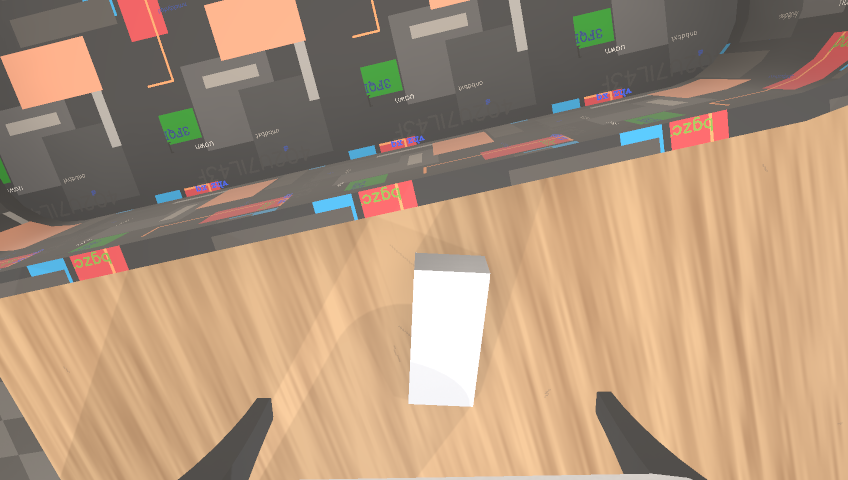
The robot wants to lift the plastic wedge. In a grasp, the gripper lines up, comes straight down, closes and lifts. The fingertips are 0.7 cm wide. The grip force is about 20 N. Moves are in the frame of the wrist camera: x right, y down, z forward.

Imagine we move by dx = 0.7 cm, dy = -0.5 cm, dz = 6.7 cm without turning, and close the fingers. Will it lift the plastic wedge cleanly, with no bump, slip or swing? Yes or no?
Yes

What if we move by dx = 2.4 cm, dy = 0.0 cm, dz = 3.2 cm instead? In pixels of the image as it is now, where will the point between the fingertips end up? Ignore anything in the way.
[501, 376]

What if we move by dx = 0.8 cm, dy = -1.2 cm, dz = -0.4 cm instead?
[463, 364]
